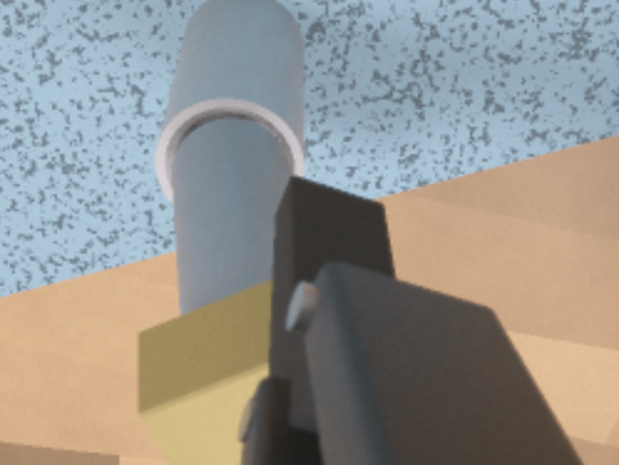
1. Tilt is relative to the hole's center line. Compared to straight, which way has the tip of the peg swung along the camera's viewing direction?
Away from the camera
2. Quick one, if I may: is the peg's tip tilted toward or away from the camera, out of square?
Away
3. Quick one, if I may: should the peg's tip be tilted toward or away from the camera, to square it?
Toward
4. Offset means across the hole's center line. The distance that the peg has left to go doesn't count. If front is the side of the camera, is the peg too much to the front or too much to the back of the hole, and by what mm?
Too much to the front, 8.1 mm.
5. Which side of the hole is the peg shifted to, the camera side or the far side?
The camera side, 8.1 mm.
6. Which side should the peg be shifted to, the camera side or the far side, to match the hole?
The far side, 8.1 mm.
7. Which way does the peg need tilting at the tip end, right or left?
Right
